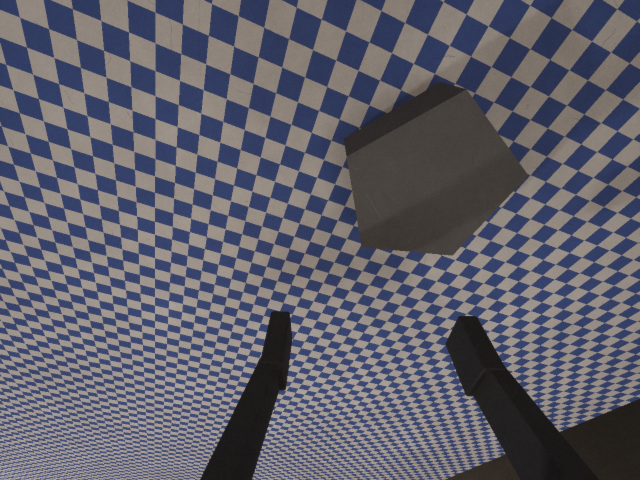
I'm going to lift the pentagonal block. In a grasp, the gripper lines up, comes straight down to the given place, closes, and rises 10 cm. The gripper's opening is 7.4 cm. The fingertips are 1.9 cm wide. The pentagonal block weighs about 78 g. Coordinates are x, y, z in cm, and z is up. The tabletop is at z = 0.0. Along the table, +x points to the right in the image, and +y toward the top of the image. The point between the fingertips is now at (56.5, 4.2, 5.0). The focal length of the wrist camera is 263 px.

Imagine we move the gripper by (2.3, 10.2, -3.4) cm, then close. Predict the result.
A finger catches its edge, and pushes it aside.

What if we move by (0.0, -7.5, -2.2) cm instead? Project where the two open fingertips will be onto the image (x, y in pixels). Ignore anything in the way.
(301, 365) and (407, 369)

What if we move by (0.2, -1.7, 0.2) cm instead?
(297, 350) and (447, 355)

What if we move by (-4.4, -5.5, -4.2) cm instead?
(242, 322) and (344, 325)

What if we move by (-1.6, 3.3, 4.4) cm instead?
(202, 387) and (486, 396)

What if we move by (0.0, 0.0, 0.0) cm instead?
(290, 326) and (450, 330)
